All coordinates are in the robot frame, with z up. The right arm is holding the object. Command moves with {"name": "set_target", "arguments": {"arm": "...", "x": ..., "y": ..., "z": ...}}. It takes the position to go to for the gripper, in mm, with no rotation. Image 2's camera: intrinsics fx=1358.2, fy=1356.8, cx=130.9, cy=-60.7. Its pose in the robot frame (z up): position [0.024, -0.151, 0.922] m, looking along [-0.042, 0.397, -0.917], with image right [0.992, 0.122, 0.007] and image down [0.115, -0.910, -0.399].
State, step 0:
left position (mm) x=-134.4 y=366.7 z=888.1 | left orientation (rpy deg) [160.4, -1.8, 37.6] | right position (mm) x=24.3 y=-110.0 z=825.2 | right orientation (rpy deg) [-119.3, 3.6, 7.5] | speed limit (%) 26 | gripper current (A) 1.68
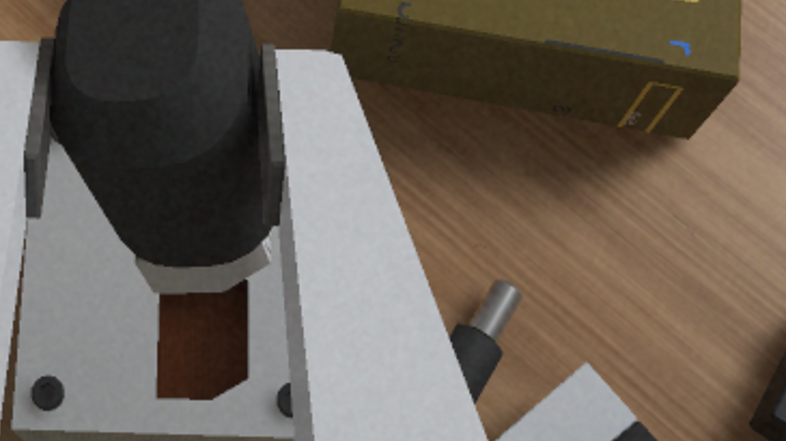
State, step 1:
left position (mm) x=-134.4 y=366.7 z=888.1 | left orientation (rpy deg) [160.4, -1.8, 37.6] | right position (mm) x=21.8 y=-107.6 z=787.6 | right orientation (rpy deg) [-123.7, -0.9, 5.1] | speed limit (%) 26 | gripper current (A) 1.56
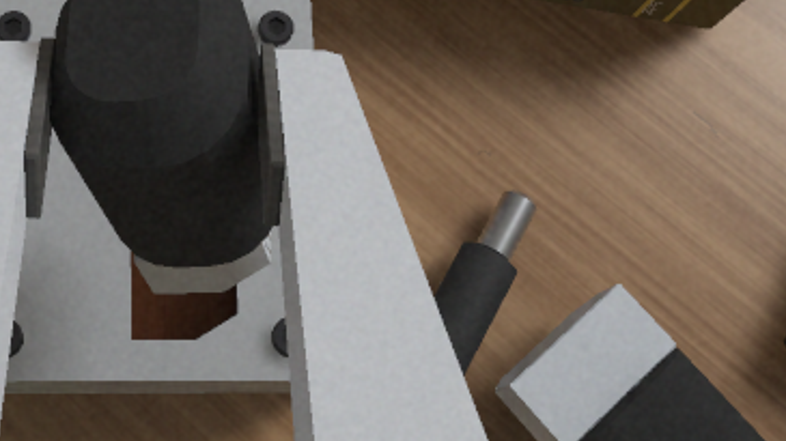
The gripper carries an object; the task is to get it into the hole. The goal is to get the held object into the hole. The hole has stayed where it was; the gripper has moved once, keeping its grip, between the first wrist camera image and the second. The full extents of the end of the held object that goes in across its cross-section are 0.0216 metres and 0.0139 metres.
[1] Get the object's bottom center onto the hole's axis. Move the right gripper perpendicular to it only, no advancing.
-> {"name": "set_target", "arguments": {"arm": "right", "x": 19.3, "y": -109.2, "z": 787.6}}

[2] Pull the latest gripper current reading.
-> 1.56 A
